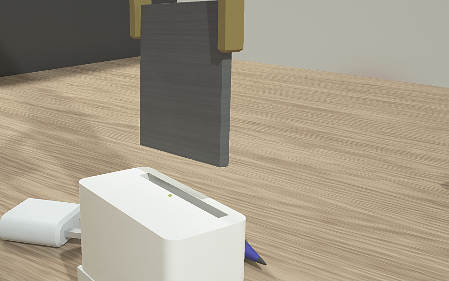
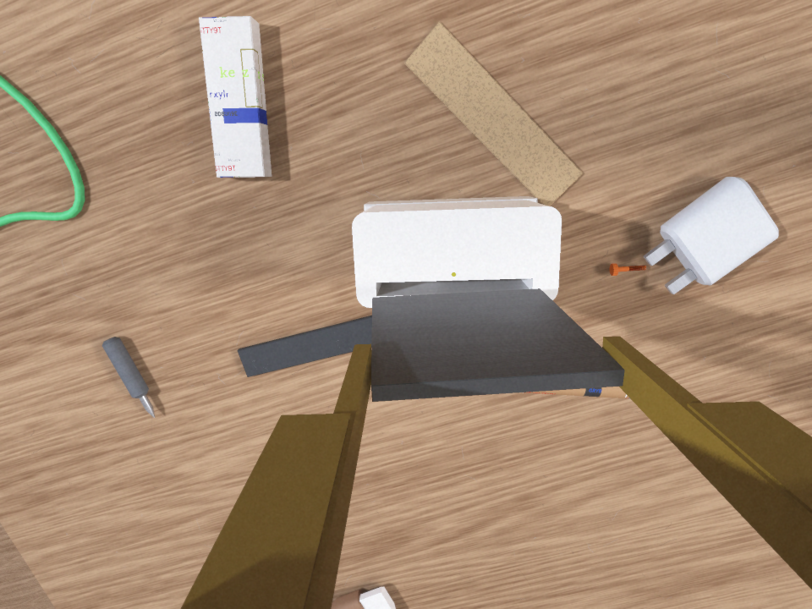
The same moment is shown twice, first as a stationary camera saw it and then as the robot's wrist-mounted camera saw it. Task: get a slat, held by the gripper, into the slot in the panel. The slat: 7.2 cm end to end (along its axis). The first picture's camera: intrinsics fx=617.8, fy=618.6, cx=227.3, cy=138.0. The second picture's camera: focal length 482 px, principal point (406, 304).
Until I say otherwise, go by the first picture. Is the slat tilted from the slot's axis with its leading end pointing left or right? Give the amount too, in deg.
Left, 1°
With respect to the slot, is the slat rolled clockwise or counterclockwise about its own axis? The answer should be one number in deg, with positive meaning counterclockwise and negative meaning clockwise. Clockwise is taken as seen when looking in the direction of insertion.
0
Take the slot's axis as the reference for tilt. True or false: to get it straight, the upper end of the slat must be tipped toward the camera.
True
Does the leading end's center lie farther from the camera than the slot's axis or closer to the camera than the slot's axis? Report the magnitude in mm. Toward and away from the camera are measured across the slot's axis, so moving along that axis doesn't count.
Farther, 0.1 mm
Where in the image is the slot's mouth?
(180, 193)
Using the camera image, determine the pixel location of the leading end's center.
(180, 154)
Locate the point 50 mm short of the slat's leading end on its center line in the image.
(182, 50)
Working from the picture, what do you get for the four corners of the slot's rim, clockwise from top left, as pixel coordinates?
(138, 174), (148, 172), (229, 215), (218, 218)
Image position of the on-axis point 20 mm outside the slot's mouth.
(180, 154)
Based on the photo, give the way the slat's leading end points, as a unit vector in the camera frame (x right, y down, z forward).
[-0.03, 0.99, 0.15]
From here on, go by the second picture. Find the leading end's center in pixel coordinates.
(456, 298)
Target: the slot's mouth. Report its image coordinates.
(453, 287)
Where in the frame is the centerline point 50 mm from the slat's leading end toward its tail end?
(482, 351)
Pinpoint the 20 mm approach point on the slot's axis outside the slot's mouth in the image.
(456, 298)
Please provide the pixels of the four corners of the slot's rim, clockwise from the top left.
(375, 282), (532, 278), (532, 292), (376, 296)
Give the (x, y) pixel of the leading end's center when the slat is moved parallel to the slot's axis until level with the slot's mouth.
(454, 287)
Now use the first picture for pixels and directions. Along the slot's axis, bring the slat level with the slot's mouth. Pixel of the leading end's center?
(180, 193)
